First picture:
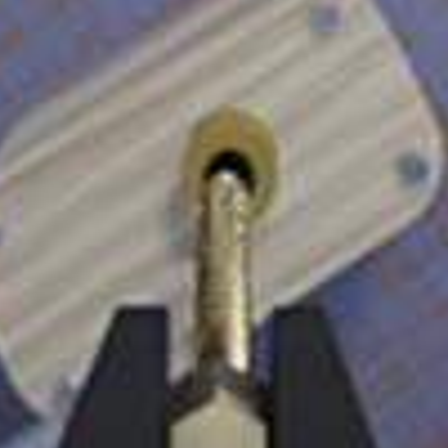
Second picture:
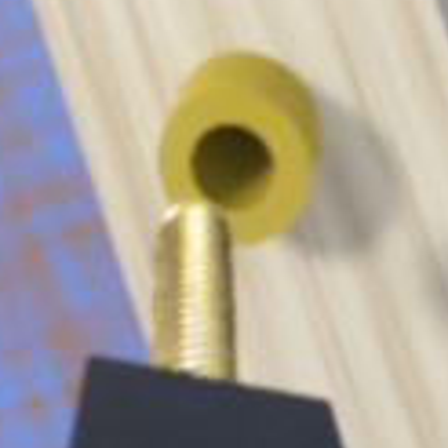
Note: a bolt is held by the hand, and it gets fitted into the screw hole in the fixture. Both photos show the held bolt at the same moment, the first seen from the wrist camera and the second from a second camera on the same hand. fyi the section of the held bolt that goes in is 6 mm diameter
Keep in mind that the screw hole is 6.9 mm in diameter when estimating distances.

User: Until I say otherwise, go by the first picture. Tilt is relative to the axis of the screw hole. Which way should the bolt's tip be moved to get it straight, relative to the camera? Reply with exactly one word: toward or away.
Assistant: away
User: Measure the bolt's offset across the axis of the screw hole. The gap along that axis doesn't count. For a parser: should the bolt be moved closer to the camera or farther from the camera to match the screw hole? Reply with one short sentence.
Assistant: It should be moved farther from the camera.
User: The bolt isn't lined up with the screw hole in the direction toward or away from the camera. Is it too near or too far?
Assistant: Too near
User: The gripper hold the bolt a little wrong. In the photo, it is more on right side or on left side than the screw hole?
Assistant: Left side
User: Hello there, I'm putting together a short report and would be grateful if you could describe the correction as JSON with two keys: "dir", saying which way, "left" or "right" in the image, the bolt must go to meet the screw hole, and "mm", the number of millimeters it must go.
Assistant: {"dir": "right", "mm": 0.7}
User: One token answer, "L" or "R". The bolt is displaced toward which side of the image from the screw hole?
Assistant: L
